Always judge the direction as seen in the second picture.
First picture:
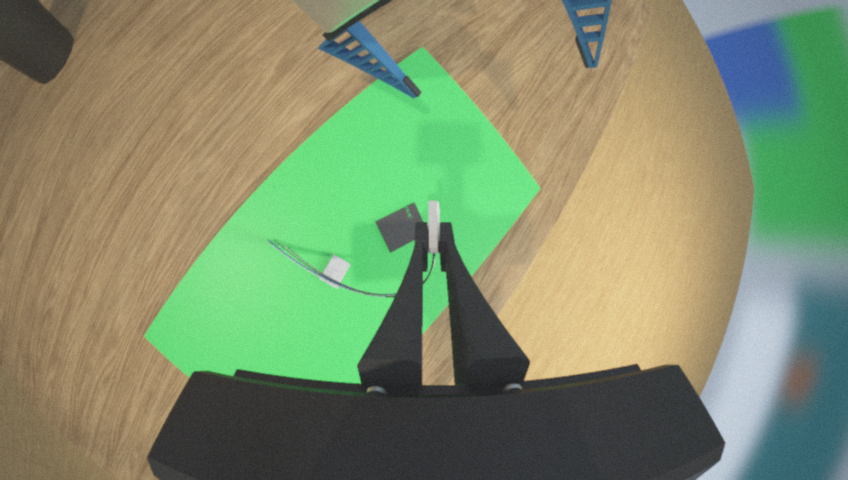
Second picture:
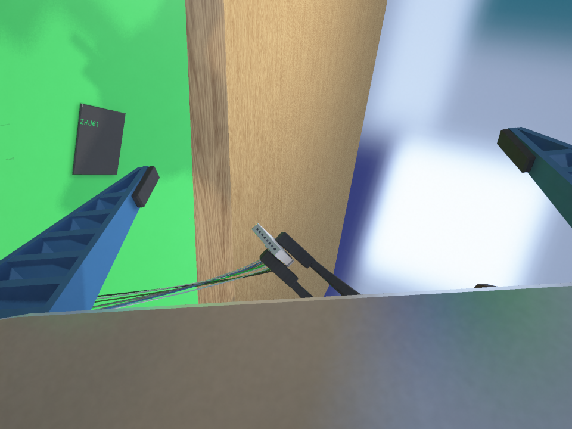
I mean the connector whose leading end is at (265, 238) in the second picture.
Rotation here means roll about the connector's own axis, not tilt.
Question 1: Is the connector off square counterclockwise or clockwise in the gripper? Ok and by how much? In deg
6° clockwise
